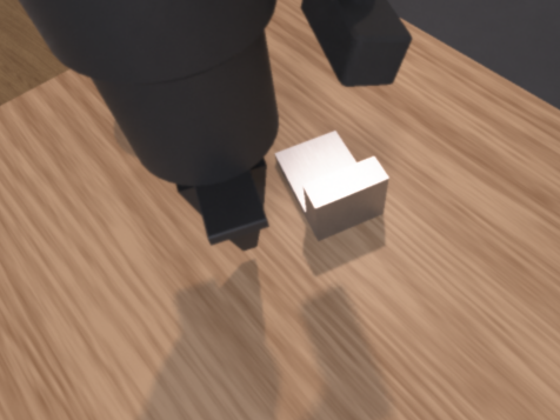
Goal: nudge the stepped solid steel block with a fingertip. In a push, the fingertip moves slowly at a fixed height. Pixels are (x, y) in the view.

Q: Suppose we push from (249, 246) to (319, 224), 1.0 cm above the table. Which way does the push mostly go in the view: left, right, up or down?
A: right

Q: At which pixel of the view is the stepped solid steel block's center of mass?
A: (335, 188)

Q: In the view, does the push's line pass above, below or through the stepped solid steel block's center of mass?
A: Below it

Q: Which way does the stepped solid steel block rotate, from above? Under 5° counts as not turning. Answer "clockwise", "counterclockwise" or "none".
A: counterclockwise
